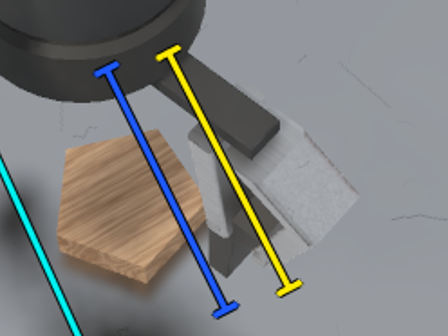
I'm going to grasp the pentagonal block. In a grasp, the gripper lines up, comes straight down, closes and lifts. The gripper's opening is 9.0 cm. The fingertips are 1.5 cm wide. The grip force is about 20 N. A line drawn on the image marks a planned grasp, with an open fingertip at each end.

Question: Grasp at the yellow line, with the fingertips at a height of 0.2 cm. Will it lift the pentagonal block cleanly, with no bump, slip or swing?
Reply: No.
